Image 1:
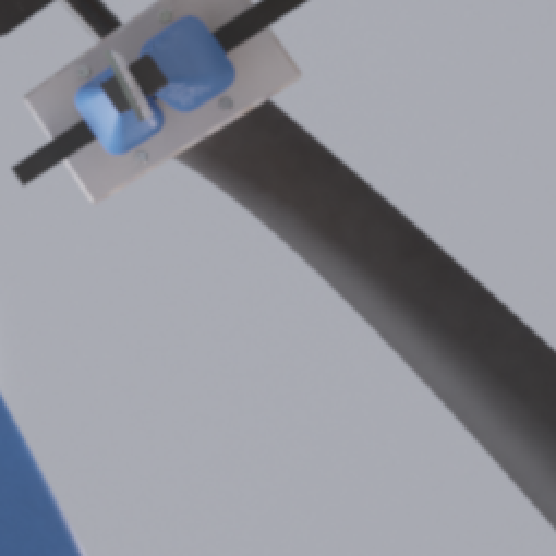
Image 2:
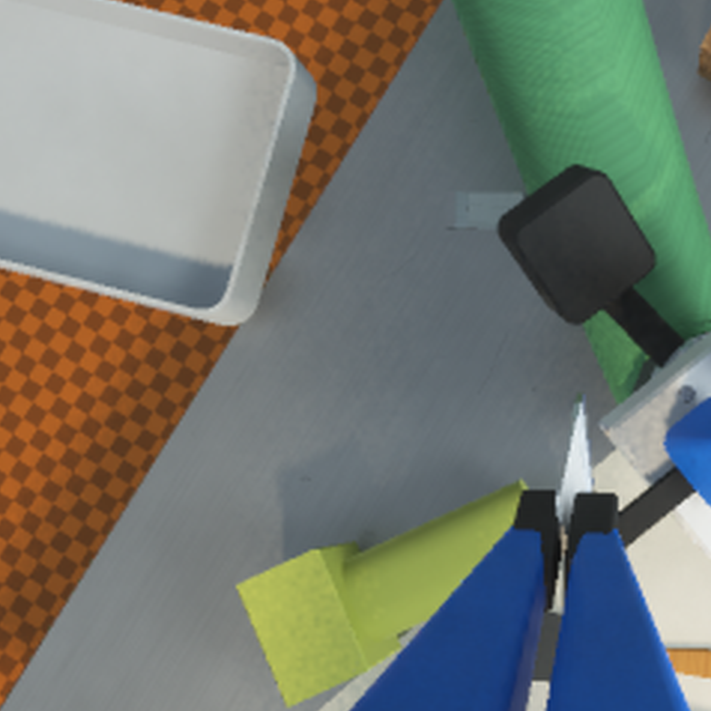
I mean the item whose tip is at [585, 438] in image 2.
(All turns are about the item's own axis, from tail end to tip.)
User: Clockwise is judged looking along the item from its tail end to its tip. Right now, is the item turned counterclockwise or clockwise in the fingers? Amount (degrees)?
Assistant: counterclockwise, 6.9°
